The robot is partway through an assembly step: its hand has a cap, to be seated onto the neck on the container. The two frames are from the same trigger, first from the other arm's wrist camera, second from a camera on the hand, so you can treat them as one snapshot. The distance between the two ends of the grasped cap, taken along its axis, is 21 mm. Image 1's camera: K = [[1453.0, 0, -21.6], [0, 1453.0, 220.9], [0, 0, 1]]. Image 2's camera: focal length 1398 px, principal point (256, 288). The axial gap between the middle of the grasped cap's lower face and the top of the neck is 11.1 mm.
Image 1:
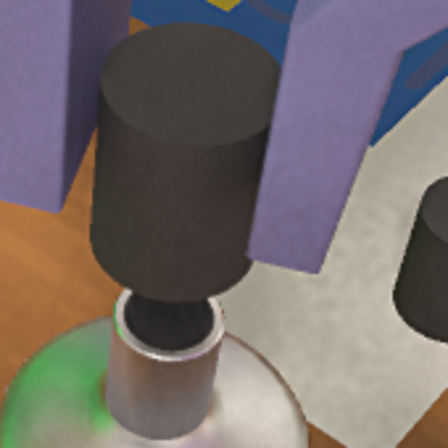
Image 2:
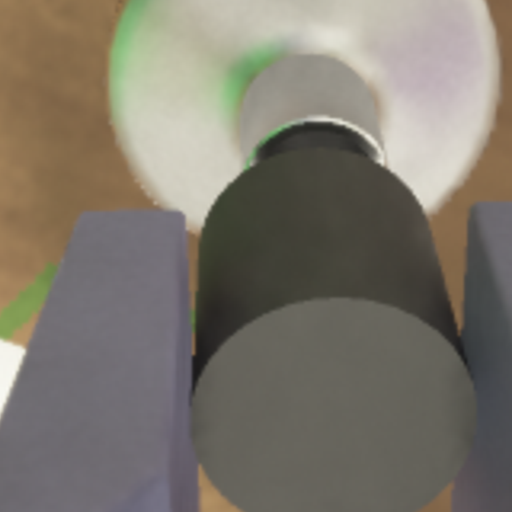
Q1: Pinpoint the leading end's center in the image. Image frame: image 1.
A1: (172, 240)
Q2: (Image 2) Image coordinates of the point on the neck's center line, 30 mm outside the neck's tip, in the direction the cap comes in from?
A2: (343, 407)
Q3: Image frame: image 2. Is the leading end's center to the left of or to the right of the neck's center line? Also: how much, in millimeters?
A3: 0.7 mm left
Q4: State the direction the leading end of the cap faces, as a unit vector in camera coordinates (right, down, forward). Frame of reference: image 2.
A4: [-0.01, -0.48, 0.88]
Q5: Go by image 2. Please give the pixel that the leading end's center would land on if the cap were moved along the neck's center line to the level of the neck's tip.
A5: (307, 187)
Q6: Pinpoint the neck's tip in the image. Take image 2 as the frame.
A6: (316, 188)
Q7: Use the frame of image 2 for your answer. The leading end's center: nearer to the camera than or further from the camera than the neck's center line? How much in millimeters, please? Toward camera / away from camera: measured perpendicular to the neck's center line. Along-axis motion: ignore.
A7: 0.2 mm nearer
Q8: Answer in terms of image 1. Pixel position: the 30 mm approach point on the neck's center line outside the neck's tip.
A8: (198, 98)
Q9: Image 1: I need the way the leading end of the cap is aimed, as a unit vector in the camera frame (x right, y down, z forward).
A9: [0.01, 0.68, 0.73]
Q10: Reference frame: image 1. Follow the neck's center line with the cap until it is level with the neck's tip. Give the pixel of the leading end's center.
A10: (162, 312)
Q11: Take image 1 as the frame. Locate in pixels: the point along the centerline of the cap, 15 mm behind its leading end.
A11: (187, 128)
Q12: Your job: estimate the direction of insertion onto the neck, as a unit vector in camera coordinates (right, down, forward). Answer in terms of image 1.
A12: [0.01, 0.68, 0.73]
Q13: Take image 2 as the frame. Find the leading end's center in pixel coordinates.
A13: (315, 254)
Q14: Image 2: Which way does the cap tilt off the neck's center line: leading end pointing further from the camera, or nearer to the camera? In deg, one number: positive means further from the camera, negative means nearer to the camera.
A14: 0
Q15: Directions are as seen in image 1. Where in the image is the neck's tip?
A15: (168, 315)
